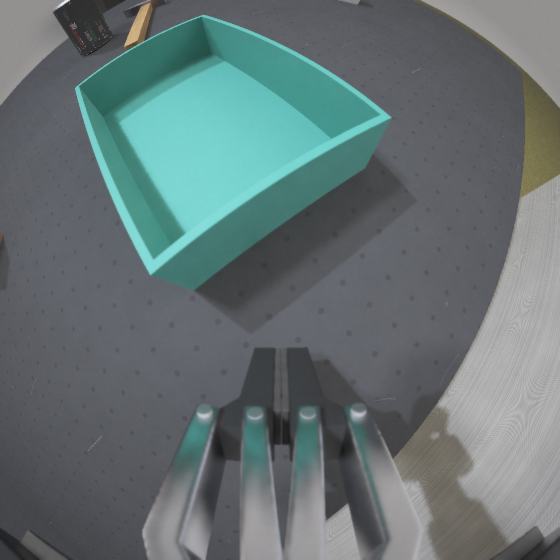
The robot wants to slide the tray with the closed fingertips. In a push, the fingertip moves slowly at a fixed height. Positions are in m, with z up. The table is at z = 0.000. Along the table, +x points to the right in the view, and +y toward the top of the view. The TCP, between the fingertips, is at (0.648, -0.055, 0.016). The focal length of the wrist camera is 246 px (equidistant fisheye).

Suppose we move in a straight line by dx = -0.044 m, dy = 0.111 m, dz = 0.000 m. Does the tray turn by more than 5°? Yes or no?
No

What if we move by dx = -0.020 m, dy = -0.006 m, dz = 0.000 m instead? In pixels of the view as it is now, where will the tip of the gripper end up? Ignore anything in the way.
(238, 376)
